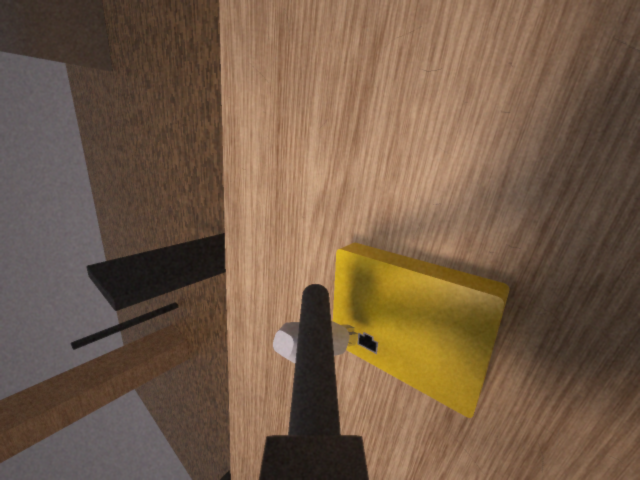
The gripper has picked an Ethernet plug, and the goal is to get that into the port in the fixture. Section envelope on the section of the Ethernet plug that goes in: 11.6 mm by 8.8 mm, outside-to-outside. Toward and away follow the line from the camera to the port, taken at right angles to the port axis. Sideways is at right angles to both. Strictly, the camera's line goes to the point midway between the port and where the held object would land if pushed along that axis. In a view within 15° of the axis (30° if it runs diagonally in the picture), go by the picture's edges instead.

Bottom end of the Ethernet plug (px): [348, 335]
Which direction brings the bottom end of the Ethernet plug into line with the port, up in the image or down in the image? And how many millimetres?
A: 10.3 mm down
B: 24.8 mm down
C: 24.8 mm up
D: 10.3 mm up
A
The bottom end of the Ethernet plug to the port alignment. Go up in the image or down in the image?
Down
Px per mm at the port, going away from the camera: 1.2
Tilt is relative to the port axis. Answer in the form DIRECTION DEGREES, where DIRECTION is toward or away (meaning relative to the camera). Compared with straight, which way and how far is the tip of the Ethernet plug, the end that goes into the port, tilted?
away 21.0
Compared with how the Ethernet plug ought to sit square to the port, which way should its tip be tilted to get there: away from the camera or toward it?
Toward it
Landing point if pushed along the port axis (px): [359, 325]
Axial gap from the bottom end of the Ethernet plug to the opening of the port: 11.8 mm
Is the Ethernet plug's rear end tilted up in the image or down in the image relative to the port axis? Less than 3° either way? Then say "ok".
Up
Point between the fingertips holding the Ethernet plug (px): [315, 329]
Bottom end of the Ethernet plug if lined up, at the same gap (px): [357, 353]
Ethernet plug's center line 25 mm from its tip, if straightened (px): [321, 358]
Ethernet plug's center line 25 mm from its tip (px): [324, 338]
